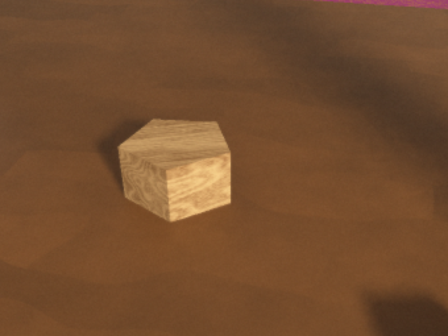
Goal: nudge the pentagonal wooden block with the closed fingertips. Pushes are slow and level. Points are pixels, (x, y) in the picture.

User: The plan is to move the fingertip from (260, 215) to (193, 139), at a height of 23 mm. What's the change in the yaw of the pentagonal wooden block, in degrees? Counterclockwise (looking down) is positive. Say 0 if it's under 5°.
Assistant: 47
